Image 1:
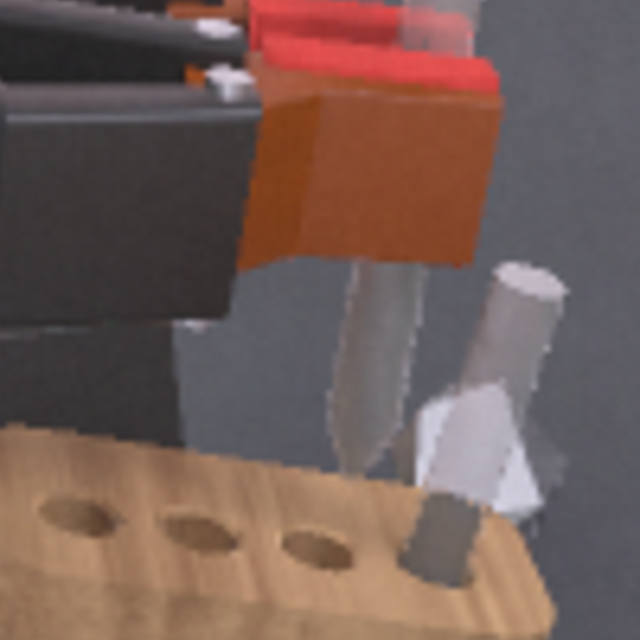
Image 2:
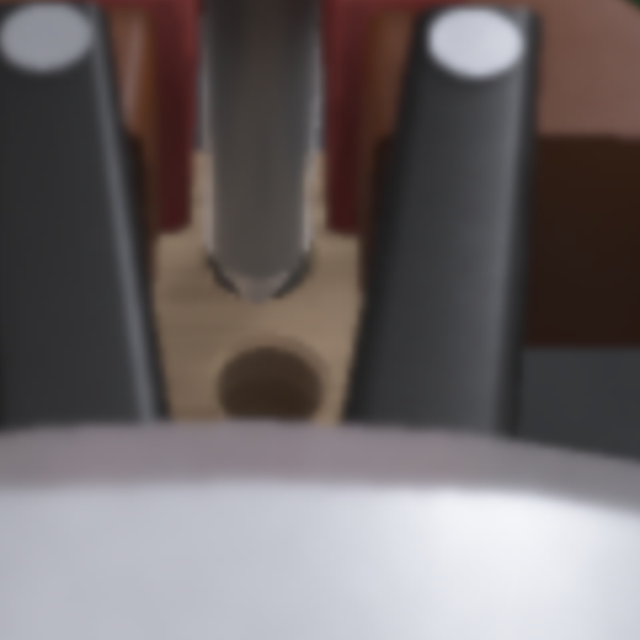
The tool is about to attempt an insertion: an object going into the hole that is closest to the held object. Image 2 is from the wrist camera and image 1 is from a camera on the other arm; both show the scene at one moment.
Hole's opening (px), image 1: [319, 546]
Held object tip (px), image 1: [352, 480]
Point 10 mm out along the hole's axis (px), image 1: [343, 469]
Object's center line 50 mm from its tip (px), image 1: [431, 55]
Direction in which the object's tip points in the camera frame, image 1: [-0.22, 0.87, 0.43]
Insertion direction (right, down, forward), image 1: [-0.33, 0.84, 0.43]
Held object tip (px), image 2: [257, 294]
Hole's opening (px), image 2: [270, 382]
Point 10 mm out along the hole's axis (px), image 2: [277, 295]
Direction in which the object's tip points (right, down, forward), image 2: [-0.01, 0.76, 0.65]
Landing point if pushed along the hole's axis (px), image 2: [251, 365]
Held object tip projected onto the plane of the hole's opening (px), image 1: [332, 542]

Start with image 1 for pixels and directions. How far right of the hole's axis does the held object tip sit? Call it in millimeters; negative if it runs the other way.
1.3

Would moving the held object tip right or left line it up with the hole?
Left

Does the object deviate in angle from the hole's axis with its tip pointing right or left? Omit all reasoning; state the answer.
Right

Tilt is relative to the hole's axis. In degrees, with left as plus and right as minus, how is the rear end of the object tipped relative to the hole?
+7°

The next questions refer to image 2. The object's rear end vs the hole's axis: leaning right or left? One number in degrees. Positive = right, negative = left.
-2

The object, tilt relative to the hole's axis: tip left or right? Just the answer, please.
Right
